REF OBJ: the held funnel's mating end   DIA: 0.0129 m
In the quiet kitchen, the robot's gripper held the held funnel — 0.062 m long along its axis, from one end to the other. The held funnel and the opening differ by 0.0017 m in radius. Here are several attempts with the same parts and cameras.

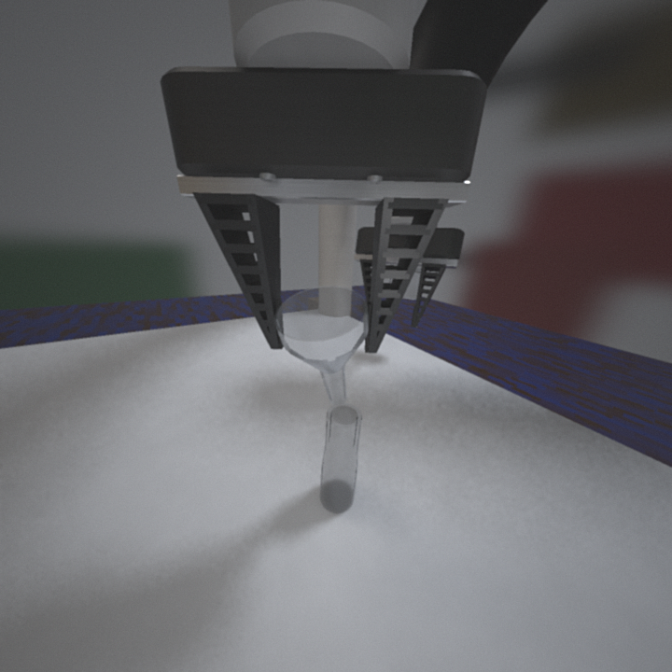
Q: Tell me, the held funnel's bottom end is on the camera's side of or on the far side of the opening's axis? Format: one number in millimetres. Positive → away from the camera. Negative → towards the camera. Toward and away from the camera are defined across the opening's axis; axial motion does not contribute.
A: 0
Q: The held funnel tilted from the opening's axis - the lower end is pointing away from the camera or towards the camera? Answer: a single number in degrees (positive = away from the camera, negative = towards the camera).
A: 20
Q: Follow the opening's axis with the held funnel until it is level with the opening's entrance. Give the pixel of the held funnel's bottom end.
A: (336, 414)
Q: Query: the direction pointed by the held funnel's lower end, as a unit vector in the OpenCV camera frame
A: [0.10, 0.74, 0.66]

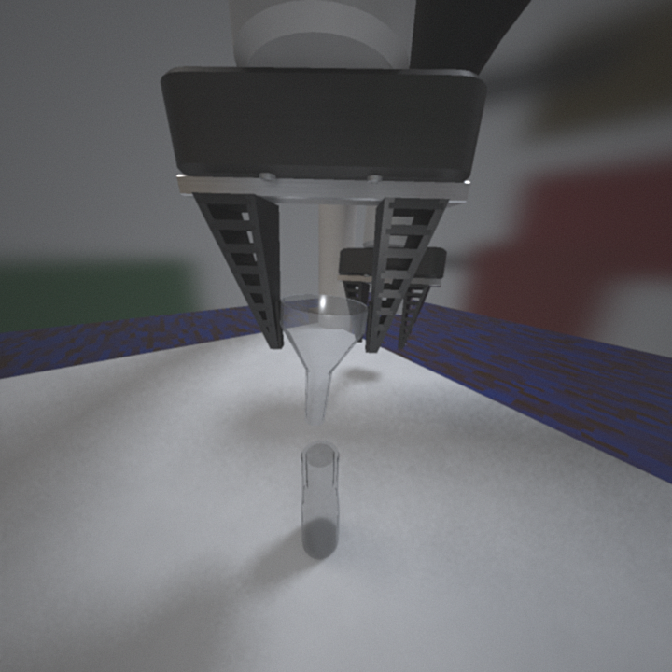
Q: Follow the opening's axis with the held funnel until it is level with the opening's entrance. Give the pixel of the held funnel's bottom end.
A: (315, 454)
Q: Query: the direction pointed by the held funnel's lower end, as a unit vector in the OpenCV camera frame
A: [-0.11, 0.93, 0.35]

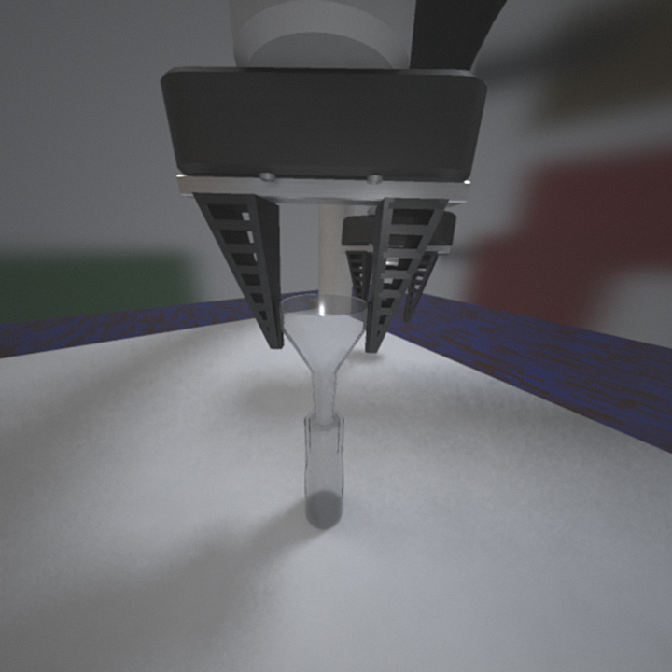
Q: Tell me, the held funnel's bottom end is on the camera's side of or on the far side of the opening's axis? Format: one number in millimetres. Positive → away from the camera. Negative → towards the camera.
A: 0
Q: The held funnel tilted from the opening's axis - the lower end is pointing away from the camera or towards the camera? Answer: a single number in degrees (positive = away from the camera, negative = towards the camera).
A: 0
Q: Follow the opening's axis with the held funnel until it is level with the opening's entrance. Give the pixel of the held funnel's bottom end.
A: (324, 420)
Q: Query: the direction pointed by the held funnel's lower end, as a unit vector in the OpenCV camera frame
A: [-0.03, 0.92, 0.38]

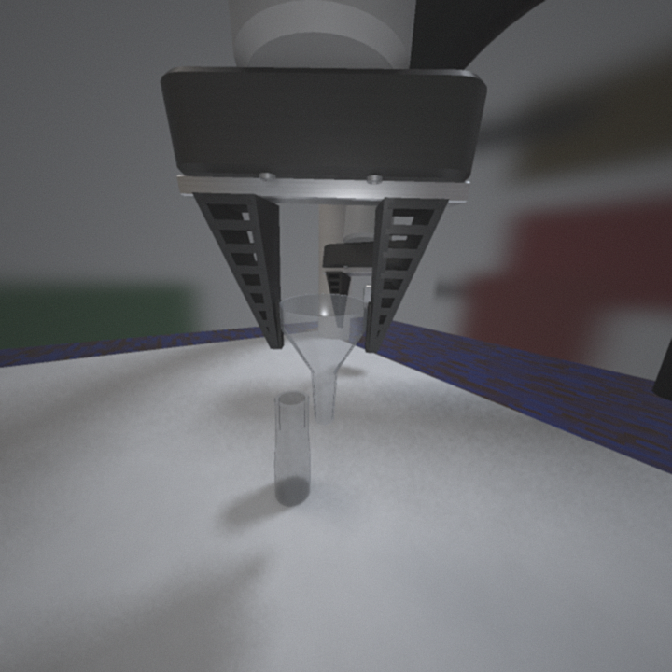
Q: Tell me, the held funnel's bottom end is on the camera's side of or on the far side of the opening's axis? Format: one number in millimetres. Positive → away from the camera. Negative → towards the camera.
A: -27
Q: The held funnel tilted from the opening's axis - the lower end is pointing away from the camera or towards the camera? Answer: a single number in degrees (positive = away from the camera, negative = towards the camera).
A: 8
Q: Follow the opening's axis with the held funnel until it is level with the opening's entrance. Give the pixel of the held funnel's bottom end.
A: (324, 422)
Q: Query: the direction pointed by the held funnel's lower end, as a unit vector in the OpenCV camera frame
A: [-0.03, 0.92, 0.38]

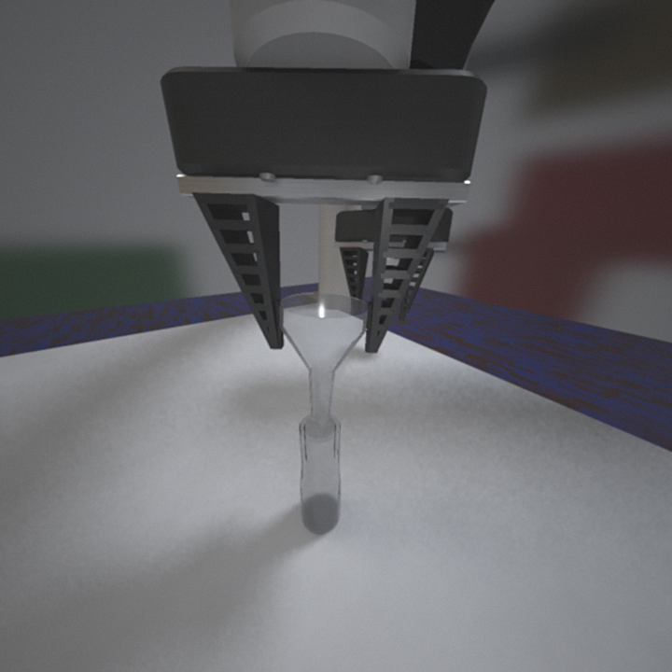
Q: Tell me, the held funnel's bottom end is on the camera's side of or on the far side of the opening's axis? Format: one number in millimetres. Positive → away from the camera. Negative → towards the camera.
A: 5
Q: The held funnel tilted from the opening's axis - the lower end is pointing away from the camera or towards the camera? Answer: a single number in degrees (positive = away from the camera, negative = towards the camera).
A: 0
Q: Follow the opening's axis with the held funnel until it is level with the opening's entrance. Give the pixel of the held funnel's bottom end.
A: (320, 418)
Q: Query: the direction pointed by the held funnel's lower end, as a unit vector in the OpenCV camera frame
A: [-0.06, 0.91, 0.40]

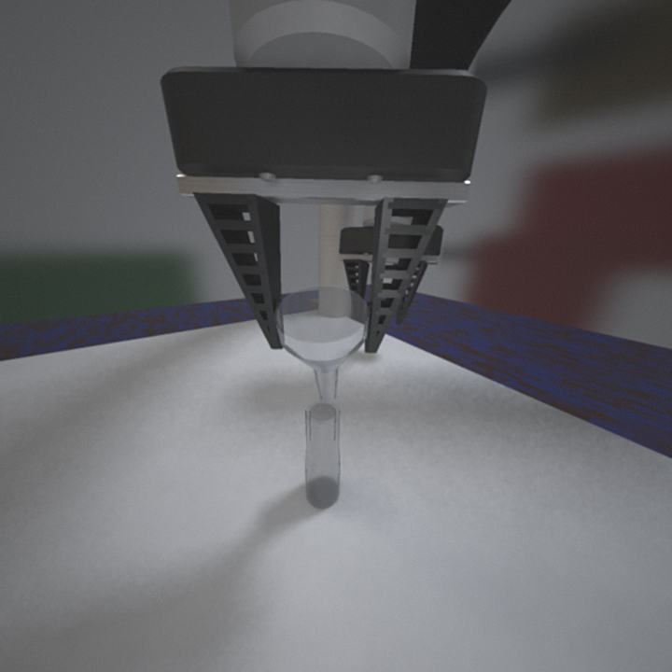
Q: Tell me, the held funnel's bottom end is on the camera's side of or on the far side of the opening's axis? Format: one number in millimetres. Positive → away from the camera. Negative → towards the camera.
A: -2
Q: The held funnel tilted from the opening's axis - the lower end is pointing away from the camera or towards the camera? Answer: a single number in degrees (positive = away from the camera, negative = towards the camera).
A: 21
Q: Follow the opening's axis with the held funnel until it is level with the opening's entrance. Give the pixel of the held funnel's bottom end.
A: (327, 414)
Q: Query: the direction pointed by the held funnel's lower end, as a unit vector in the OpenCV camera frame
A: [0.00, 0.73, 0.69]

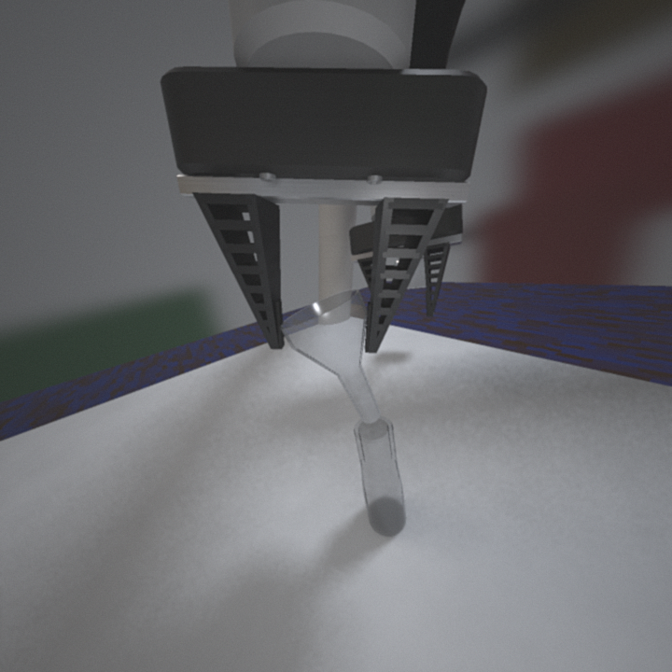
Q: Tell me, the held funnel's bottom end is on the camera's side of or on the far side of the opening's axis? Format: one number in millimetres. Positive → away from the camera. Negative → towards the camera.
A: -3
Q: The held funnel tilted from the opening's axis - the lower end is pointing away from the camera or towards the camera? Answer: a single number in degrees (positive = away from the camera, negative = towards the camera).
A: -2
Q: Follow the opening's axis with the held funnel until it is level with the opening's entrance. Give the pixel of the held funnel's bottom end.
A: (373, 432)
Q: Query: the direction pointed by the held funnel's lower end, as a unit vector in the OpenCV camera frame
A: [0.41, 0.86, 0.30]
